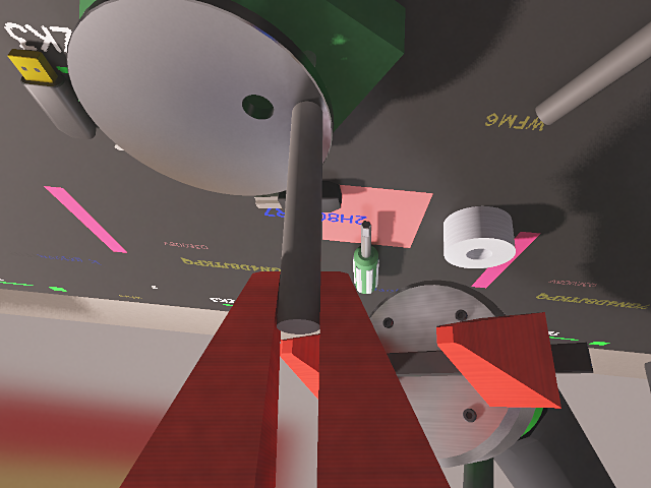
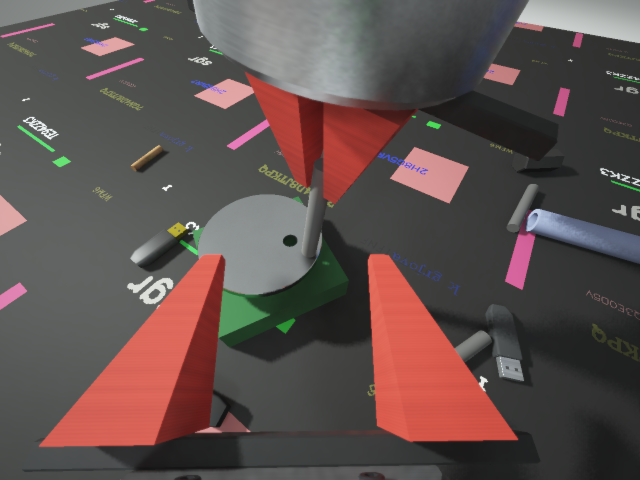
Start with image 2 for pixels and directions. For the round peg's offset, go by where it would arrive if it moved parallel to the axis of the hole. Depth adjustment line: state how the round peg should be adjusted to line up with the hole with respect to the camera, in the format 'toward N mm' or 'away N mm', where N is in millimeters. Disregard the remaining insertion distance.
away 10.2 mm
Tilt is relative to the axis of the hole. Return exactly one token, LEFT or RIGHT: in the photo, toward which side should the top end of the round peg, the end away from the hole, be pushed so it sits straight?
LEFT
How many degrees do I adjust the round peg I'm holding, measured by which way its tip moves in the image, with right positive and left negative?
7°
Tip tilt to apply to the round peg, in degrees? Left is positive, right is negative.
-7°
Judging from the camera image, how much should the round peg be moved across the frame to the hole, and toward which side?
11.4 mm toward the left
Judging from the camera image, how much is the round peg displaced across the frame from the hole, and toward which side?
11.4 mm toward the right
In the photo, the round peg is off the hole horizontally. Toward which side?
The right side
